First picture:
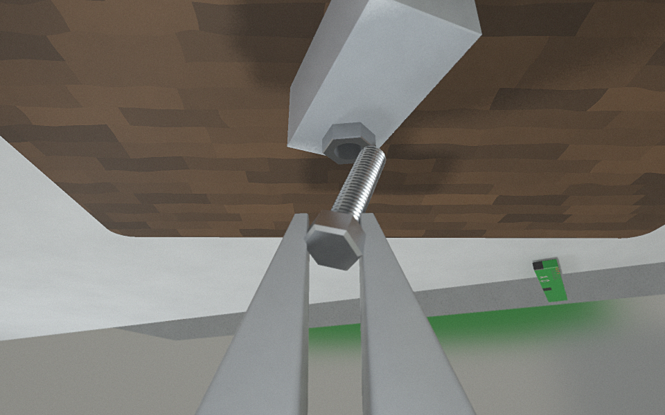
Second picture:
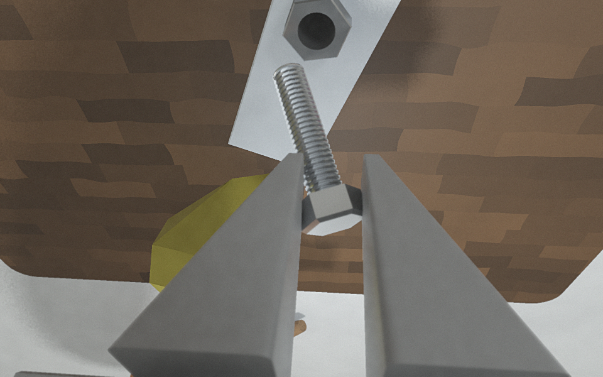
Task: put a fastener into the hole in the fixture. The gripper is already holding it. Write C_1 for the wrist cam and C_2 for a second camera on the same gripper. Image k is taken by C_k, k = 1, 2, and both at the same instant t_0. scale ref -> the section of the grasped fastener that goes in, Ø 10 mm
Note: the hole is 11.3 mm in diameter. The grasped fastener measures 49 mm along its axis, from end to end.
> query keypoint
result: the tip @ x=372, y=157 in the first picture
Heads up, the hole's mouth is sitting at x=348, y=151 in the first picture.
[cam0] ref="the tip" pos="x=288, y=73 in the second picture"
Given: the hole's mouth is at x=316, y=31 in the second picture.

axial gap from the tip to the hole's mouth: 8.4 mm
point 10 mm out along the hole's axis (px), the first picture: x=349, y=173
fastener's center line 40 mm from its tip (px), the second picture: x=326, y=193
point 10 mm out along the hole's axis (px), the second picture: x=314, y=47
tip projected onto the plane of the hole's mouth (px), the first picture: x=371, y=137
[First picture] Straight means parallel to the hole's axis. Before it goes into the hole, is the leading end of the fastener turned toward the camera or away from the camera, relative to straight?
away
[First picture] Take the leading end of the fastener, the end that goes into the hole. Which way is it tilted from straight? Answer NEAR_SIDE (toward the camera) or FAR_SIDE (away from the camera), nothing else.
FAR_SIDE
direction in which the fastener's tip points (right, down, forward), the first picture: [0.31, -0.61, 0.73]
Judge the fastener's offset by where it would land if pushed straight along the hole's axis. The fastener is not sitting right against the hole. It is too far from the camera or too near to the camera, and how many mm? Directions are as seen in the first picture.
Too near to the camera, by 8.2 mm.
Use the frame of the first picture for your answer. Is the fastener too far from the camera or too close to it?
Too close to the camera, by 8.2 mm.
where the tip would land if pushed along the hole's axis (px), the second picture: x=290, y=59
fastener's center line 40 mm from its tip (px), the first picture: x=339, y=229
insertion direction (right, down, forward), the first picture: [0.00, -0.89, 0.45]
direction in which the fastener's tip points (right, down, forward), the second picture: [-0.26, -0.90, 0.35]
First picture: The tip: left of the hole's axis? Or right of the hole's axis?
right
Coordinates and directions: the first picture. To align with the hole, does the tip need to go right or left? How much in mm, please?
left, 8.8 mm
